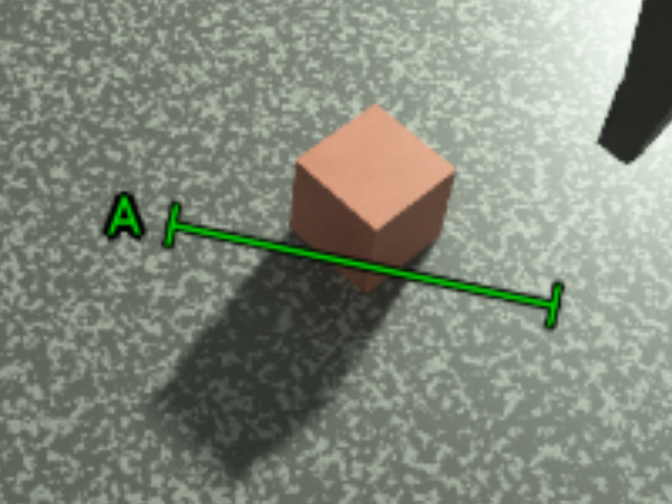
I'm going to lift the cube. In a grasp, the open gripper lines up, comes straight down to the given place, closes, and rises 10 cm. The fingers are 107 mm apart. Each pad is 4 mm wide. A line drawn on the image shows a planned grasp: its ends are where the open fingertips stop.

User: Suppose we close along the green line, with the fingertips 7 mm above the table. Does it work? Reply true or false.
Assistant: false
